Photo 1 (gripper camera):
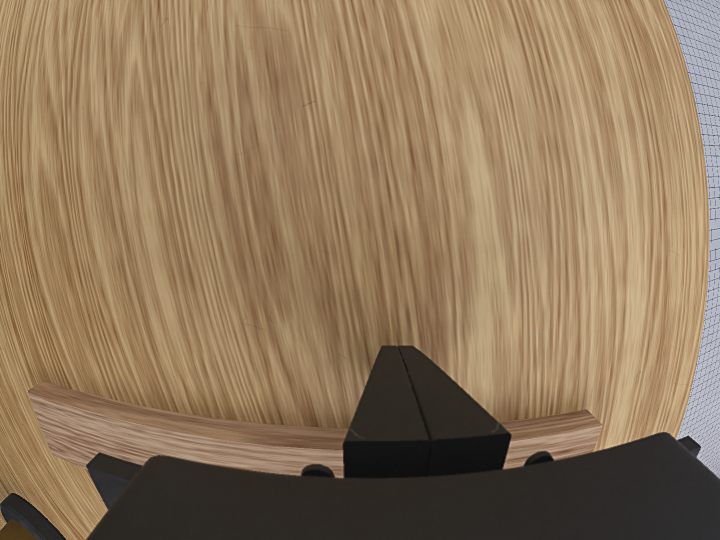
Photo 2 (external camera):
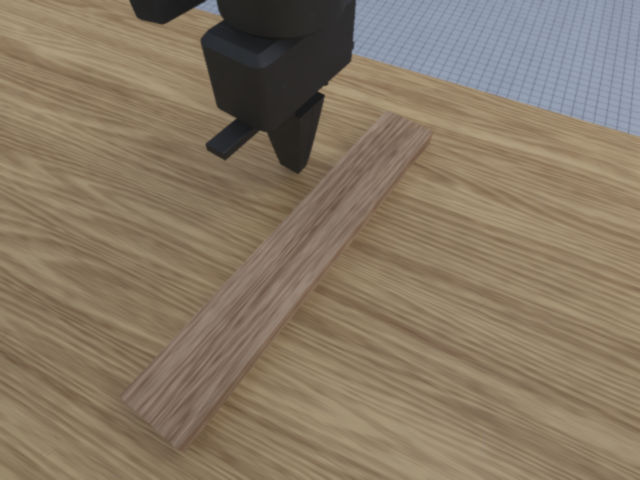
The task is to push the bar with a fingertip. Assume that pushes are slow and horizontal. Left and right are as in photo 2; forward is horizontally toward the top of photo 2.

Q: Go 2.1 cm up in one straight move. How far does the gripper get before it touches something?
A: All the way
